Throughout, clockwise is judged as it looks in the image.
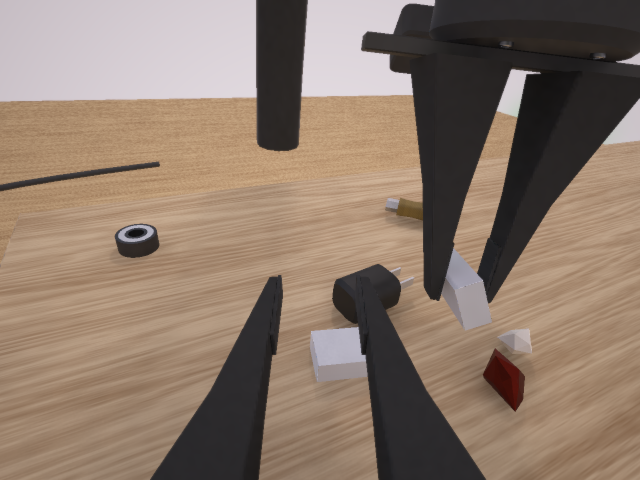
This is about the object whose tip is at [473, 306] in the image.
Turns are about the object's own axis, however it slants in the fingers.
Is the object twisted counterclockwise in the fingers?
Yes
